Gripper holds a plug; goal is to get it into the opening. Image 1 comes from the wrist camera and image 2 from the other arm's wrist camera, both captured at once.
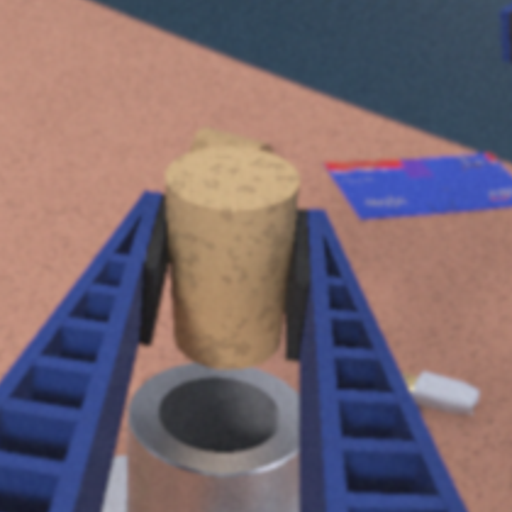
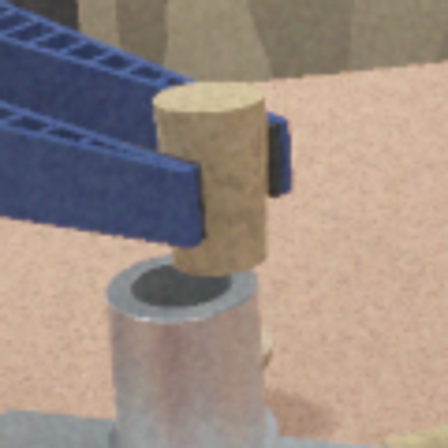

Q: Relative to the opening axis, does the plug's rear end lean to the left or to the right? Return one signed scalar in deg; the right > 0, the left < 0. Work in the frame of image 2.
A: +0.2

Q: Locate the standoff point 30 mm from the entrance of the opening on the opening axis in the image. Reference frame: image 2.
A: (170, 137)

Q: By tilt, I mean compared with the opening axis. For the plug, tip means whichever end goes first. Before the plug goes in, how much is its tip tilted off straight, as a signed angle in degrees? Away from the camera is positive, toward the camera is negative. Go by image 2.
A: -3.0°

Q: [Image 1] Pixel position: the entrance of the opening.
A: (219, 413)

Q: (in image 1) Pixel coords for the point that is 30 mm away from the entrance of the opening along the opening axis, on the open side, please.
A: (232, 261)

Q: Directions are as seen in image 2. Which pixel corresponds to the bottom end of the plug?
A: (220, 257)

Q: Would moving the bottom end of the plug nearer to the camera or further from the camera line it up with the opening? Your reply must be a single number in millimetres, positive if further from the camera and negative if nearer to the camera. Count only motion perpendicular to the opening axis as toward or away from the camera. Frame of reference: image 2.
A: +7

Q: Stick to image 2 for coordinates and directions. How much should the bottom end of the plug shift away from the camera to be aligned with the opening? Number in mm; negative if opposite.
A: +7

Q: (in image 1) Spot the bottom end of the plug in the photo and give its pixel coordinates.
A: (227, 336)

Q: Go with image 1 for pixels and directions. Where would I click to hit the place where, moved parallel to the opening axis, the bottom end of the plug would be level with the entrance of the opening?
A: (224, 375)

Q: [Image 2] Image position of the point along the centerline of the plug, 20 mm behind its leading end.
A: (213, 154)

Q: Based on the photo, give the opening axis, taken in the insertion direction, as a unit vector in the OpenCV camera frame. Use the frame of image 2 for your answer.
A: [0.05, 0.97, 0.24]

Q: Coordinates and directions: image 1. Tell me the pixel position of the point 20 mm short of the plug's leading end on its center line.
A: (230, 237)

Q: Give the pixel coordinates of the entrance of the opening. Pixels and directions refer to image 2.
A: (181, 284)

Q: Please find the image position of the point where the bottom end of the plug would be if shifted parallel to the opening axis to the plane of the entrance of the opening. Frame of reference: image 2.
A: (222, 298)
